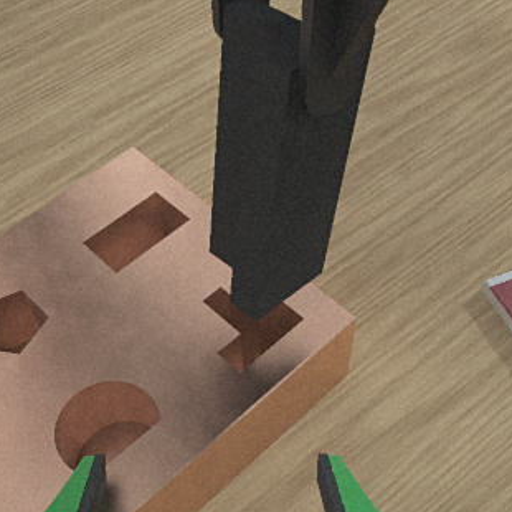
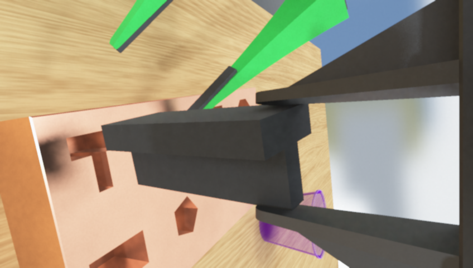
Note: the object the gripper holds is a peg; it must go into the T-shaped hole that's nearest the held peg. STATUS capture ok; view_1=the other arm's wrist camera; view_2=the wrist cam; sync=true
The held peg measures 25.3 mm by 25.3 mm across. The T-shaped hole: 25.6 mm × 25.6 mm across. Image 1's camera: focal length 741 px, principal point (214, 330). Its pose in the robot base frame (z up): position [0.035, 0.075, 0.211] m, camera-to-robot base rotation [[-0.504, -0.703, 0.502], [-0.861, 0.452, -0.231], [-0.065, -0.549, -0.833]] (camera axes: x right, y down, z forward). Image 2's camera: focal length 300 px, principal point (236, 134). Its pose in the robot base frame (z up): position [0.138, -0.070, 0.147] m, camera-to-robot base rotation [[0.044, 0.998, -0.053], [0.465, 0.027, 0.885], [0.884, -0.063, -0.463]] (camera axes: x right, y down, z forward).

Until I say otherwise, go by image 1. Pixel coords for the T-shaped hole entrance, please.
(241, 318)

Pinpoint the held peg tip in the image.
(253, 270)

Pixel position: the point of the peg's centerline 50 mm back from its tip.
(275, 96)

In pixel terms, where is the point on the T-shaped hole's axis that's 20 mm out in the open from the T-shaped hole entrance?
(238, 276)

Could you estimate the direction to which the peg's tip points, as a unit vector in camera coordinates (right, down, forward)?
[-0.05, 0.66, 0.75]

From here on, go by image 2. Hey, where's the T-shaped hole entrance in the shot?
(100, 161)

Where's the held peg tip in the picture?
(139, 150)

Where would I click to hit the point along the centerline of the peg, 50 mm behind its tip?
(243, 156)

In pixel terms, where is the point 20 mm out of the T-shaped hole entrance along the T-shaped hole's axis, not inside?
(134, 160)

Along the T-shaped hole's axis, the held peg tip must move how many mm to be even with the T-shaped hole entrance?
25.2 mm

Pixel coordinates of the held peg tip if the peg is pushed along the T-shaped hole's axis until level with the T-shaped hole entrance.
(95, 152)

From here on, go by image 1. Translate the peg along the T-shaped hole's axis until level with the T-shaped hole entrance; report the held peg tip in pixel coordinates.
(255, 324)

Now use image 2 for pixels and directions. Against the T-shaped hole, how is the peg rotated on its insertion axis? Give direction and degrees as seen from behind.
Anticlockwise 2.5°

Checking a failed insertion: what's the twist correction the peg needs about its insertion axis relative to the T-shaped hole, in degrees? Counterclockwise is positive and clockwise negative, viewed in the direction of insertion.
-2.5°

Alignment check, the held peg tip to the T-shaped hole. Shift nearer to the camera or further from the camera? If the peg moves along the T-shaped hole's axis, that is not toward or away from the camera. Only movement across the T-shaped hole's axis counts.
further

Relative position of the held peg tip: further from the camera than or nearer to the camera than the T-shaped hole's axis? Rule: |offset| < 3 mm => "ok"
ok

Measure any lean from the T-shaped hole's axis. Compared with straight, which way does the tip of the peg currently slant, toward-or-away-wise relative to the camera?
Away from the camera

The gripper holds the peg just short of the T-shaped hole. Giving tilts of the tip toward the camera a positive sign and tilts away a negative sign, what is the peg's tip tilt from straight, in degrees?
-9.9°

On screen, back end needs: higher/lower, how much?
Higher, 3.9°

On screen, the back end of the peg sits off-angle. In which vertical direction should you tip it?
Up

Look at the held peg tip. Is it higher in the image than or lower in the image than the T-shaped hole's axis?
higher

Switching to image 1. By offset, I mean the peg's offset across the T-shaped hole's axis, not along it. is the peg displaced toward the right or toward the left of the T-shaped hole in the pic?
toward the right

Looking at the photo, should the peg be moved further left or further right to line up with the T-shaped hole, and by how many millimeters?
Further left, 3.9 mm

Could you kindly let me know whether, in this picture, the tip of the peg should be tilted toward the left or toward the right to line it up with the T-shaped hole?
The tip should be tilted toward the right.
